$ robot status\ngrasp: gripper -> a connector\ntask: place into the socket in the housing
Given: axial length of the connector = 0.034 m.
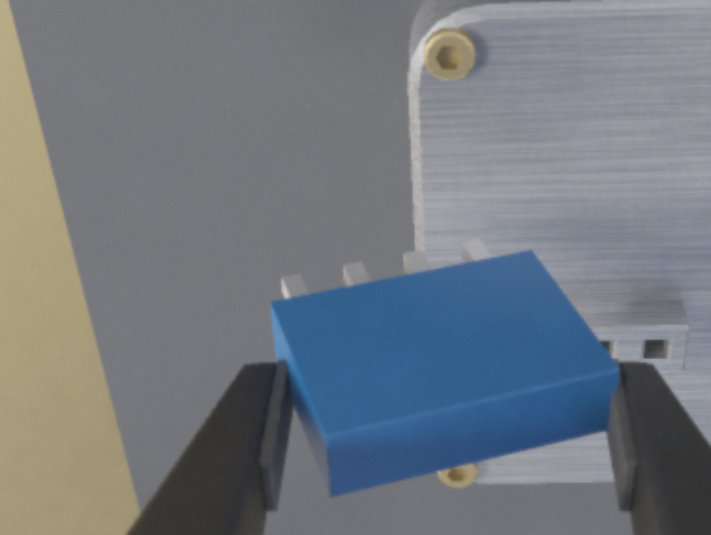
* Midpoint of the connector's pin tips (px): (382, 265)
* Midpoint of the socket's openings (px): (574, 353)
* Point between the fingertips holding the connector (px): (447, 381)
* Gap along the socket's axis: 11.0 mm
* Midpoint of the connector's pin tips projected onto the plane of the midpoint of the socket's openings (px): (385, 219)
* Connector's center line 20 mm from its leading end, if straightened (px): (376, 363)

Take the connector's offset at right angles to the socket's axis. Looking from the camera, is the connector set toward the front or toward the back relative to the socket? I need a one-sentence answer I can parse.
It is set toward the front.

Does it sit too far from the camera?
No.

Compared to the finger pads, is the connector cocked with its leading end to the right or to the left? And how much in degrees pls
20° left

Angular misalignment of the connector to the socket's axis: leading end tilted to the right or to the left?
Left
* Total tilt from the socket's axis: 19°
